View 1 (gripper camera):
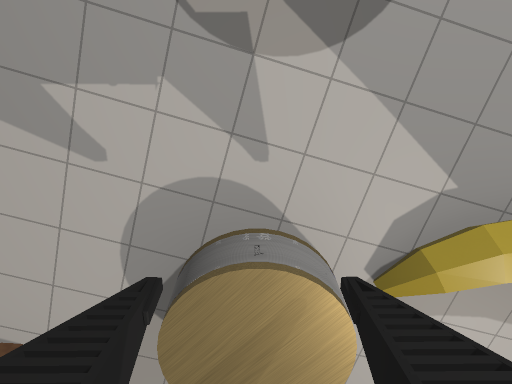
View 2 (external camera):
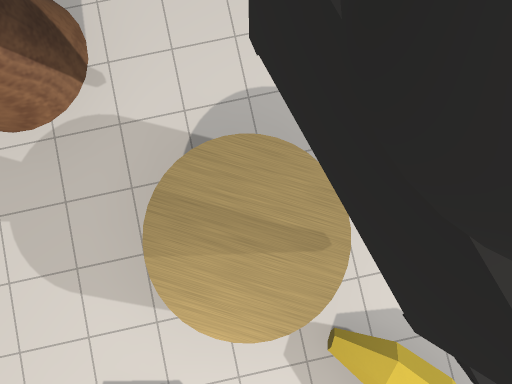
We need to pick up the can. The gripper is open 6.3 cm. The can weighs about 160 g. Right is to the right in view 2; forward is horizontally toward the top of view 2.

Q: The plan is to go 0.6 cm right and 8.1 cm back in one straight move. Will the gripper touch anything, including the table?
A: No.
